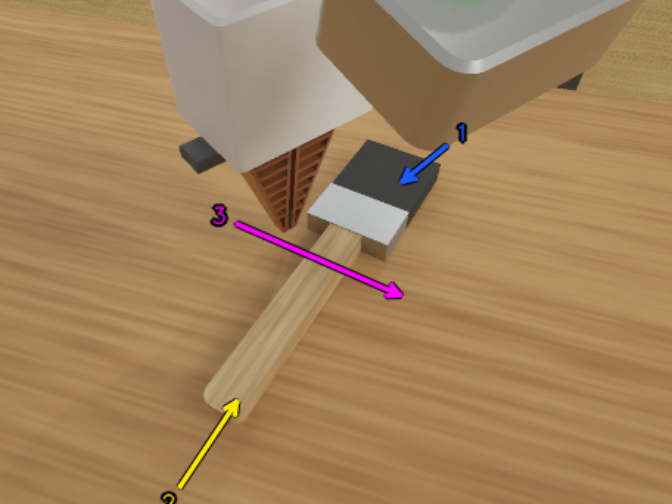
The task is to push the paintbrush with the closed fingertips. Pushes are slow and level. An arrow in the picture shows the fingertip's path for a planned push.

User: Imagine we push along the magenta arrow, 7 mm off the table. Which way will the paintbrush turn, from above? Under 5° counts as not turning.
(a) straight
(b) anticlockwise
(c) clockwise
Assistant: b
